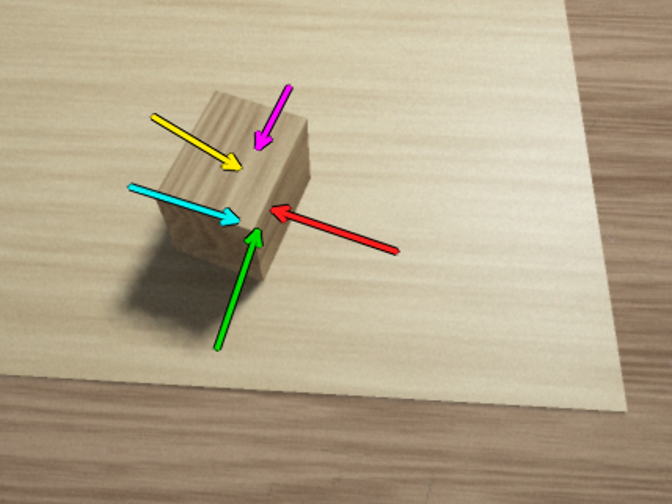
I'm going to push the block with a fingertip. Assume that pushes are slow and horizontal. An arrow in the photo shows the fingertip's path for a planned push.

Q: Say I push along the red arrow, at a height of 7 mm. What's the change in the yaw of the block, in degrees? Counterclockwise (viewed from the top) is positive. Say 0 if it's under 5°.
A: 0
